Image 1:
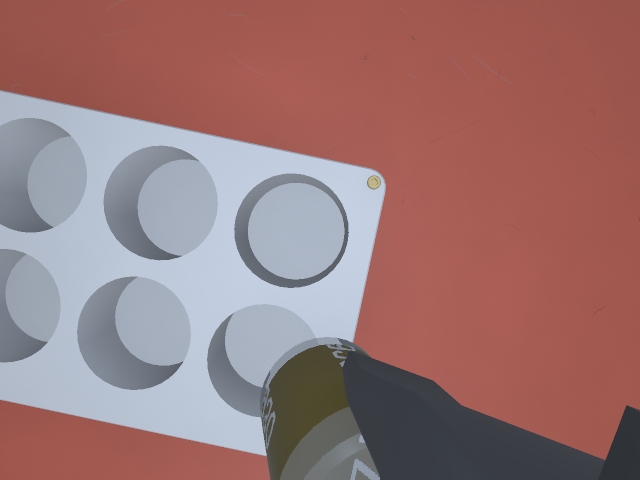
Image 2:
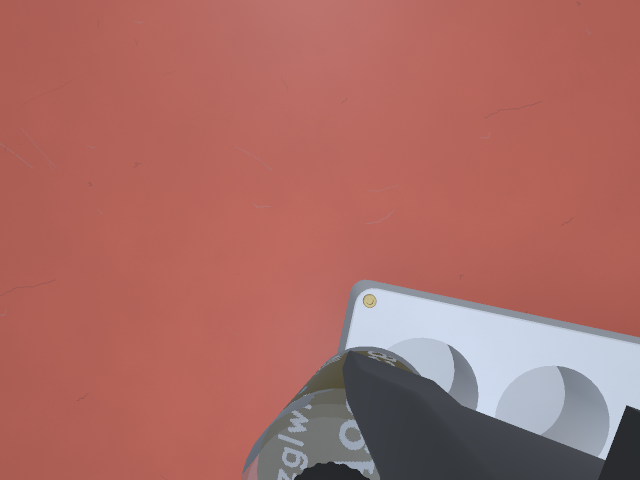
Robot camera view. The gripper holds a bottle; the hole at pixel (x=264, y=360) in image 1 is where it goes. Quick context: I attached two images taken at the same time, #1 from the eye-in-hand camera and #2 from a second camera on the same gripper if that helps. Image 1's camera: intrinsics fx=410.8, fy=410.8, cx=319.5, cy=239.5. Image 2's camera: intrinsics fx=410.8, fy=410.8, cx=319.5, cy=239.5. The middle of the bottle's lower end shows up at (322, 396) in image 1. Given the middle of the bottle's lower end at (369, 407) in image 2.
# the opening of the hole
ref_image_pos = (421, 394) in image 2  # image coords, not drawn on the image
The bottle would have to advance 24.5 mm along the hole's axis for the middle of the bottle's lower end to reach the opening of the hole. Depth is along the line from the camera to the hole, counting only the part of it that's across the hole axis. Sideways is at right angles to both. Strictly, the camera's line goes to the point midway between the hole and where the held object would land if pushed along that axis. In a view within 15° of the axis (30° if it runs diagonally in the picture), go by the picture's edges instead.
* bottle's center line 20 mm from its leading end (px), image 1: (336, 425)
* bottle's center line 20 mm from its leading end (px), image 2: (362, 431)
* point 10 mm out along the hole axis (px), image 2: (427, 404)
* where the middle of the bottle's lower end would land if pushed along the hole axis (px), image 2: (363, 382)
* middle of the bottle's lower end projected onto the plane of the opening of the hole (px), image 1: (322, 372)

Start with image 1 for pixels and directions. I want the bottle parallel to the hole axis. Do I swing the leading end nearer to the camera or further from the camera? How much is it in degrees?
further, 1°

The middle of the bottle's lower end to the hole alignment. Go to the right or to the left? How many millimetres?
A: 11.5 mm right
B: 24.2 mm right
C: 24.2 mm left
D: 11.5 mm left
C

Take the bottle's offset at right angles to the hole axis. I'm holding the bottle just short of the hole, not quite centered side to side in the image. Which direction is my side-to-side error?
Rightward.

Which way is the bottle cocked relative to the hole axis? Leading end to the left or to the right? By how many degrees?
left, 13°

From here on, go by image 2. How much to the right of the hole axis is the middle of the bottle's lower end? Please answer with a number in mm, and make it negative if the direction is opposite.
-19.8

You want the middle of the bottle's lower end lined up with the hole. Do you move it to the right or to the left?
right
